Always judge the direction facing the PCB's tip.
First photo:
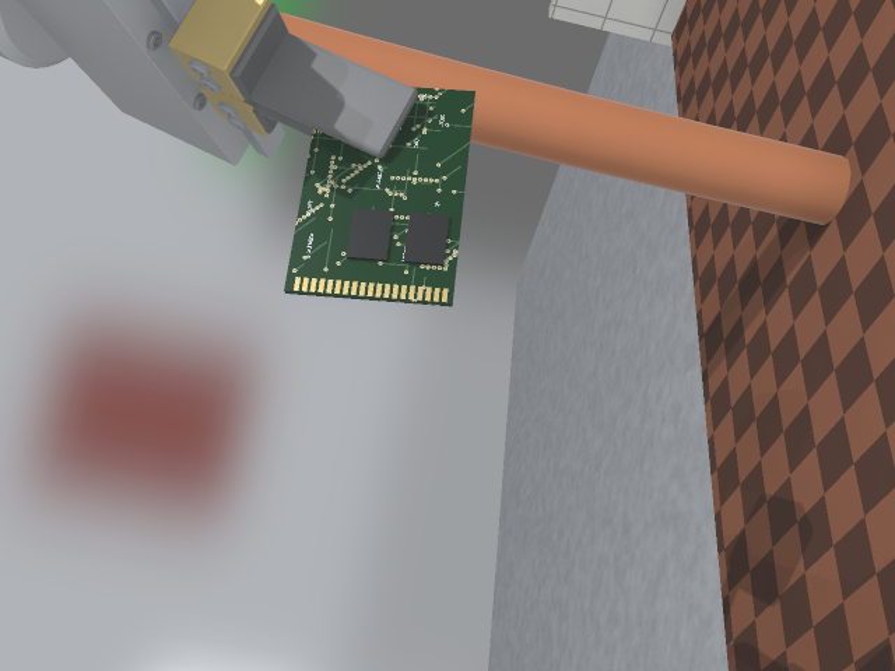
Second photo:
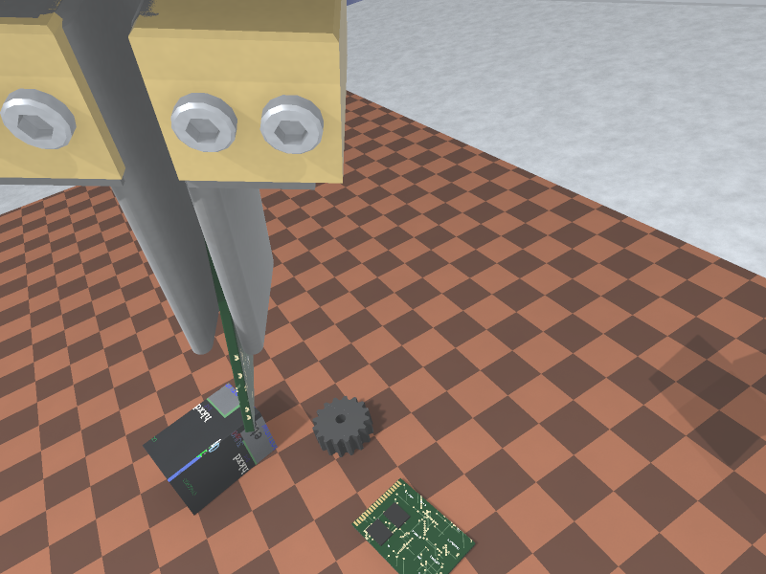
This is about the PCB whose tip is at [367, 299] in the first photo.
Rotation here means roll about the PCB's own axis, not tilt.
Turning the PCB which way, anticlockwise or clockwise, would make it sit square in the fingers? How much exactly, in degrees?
anticlockwise, 3 deg
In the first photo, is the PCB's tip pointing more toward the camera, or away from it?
toward
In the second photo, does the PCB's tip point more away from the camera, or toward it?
away
